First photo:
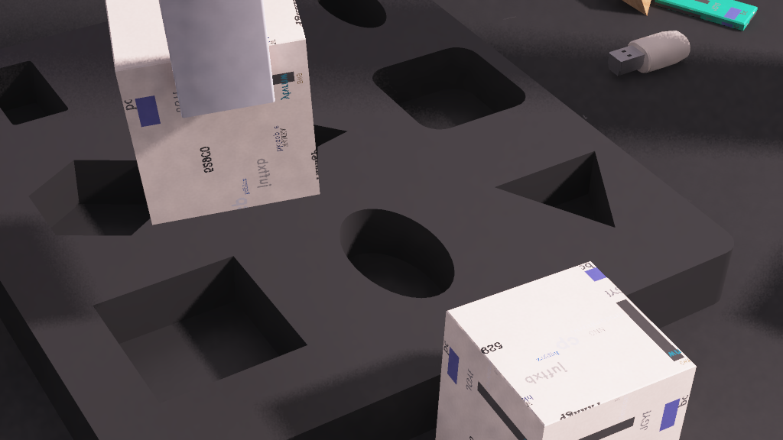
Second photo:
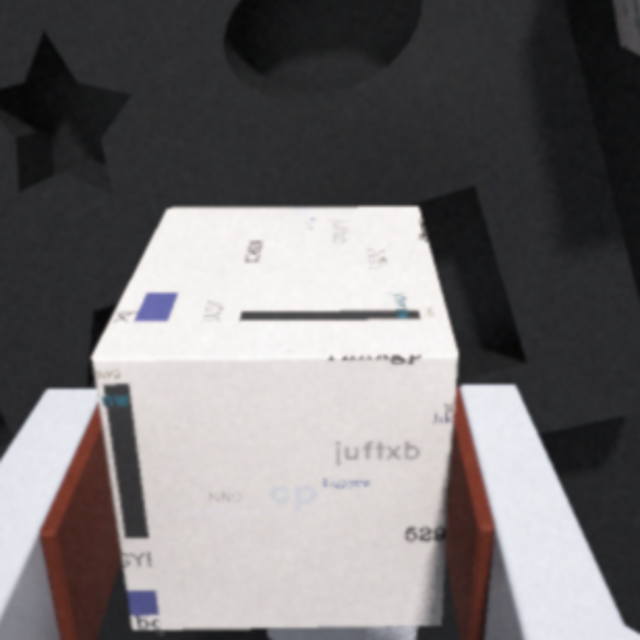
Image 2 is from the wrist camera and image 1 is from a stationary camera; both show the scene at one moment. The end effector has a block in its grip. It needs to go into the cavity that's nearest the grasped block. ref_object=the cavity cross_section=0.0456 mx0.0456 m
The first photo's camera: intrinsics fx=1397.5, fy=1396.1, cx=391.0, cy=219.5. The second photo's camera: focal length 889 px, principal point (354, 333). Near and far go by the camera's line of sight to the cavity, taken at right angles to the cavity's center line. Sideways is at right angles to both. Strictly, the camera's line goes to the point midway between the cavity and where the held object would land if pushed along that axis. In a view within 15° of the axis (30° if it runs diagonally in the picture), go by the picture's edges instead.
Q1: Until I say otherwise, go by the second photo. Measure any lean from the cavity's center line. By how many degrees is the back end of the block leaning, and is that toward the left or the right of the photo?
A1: 13°, toward the right.
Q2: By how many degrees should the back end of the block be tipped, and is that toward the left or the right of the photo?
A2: 13°, toward the left.
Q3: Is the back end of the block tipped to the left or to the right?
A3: right
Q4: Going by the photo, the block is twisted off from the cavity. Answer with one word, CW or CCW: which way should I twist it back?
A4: CCW
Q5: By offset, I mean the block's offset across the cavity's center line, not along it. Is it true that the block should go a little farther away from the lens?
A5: Yes
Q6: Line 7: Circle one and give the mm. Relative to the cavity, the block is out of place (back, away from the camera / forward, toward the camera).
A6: Forward, toward the camera, 3 mm
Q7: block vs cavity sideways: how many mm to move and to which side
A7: 20 mm, right
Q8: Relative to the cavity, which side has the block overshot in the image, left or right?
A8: Left
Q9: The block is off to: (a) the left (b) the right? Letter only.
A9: a
